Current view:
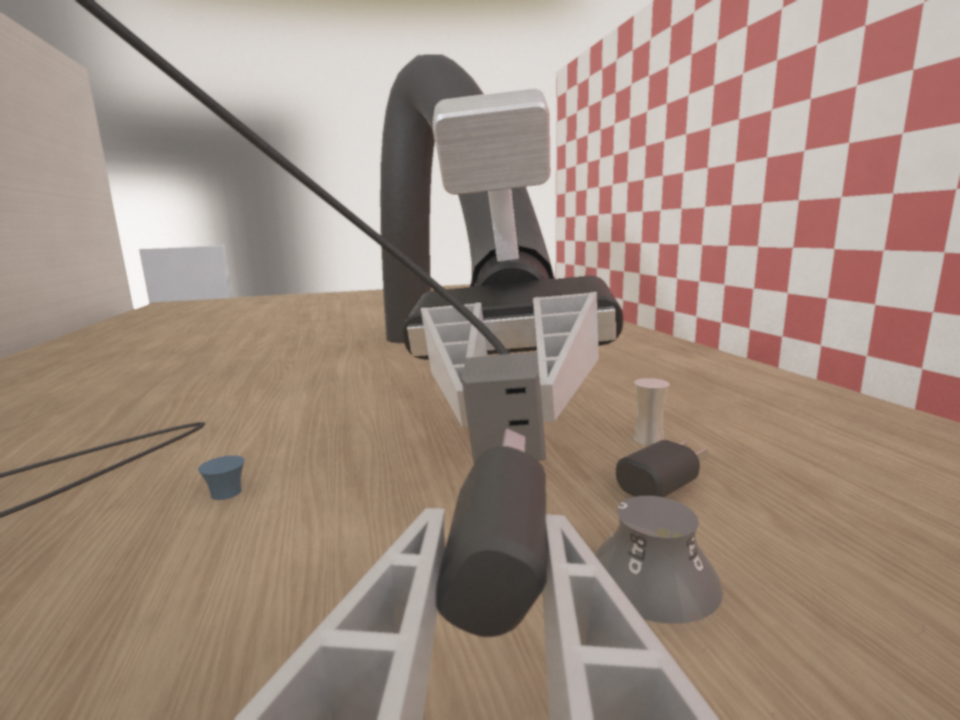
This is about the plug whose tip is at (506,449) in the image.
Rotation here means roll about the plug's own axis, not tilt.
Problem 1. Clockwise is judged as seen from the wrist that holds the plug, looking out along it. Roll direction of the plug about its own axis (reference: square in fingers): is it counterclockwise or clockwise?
Clockwise
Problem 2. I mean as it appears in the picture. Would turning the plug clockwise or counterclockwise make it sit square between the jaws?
Counterclockwise
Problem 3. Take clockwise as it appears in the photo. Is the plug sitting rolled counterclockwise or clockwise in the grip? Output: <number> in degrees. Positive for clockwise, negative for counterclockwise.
23
